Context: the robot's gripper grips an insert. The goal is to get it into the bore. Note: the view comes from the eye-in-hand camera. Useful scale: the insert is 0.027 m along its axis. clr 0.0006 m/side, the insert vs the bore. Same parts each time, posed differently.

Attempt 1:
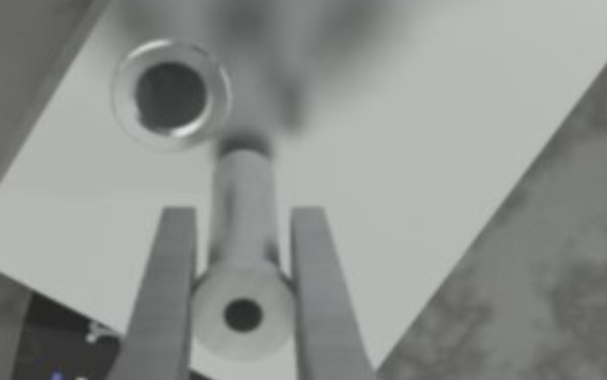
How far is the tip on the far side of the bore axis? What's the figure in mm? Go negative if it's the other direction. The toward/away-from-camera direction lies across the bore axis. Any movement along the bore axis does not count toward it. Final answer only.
+10.1
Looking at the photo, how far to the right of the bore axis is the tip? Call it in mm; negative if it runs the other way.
+10.5
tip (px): [243, 179]

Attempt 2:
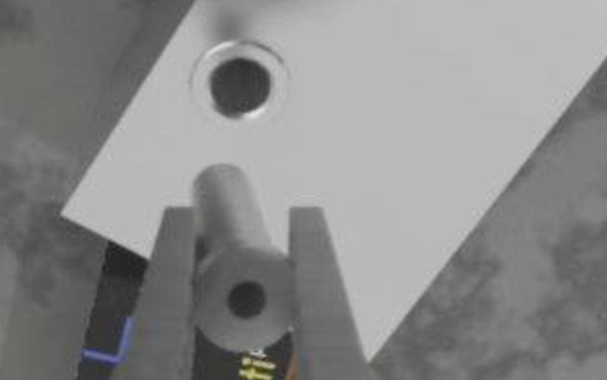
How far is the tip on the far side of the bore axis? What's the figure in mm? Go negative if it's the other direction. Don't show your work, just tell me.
+2.5
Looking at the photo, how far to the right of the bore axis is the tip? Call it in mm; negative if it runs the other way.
-2.3
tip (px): [221, 194]

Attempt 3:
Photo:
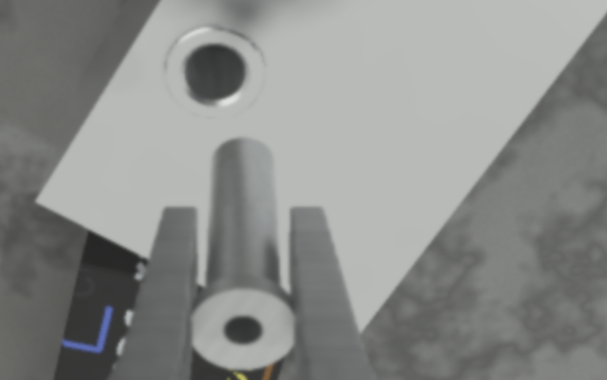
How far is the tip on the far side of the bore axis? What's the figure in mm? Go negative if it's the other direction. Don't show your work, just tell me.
+0.4
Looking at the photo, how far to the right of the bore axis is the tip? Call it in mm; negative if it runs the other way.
+4.5
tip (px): [242, 163]

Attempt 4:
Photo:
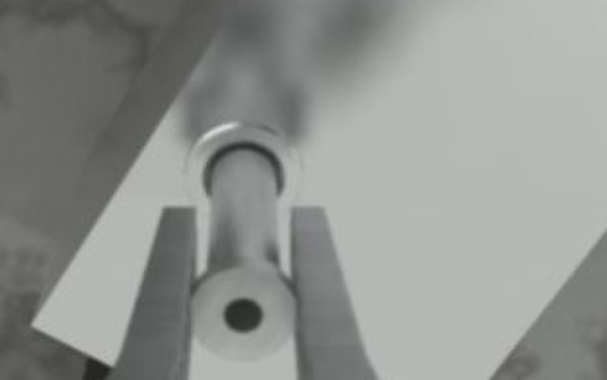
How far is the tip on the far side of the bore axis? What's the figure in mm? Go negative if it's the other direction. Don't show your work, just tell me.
0.0
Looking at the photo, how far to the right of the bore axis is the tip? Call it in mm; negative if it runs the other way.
0.0
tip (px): [243, 179]

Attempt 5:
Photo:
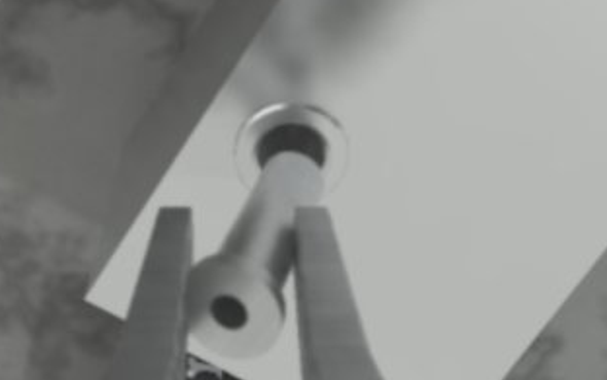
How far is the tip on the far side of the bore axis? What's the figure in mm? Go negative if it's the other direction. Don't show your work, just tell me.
+0.1
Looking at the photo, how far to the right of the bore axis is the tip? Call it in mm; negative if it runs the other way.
0.0
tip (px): [293, 181]

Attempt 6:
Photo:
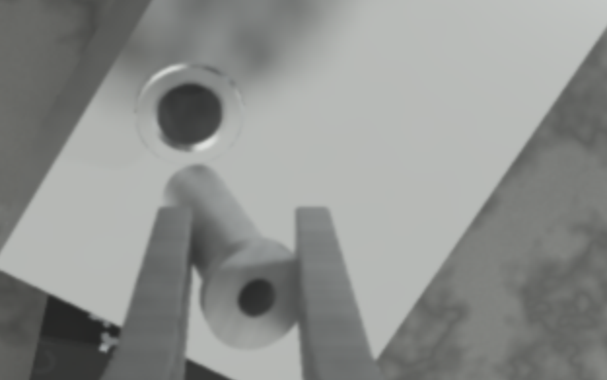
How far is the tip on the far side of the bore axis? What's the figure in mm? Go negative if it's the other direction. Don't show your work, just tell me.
+4.9
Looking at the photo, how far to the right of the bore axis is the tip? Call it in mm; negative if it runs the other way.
+0.4
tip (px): [193, 195]

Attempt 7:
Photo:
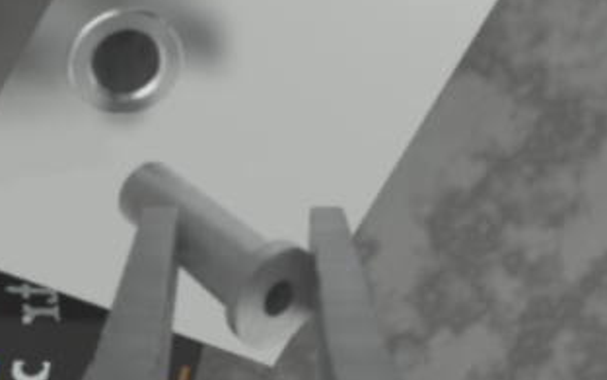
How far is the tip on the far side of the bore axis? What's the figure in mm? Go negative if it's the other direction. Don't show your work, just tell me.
+12.4
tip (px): [147, 192]

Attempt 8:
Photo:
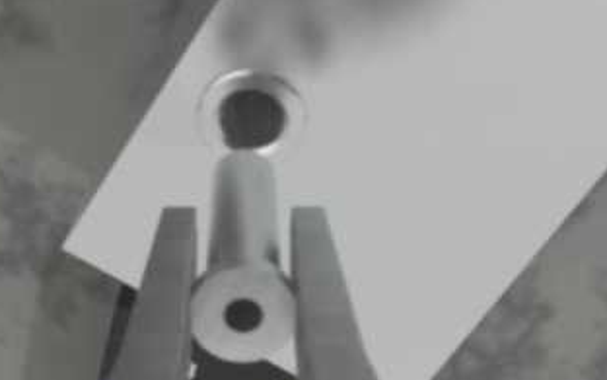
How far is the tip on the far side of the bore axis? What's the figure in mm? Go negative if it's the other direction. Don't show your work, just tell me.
+1.8
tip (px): [243, 179]
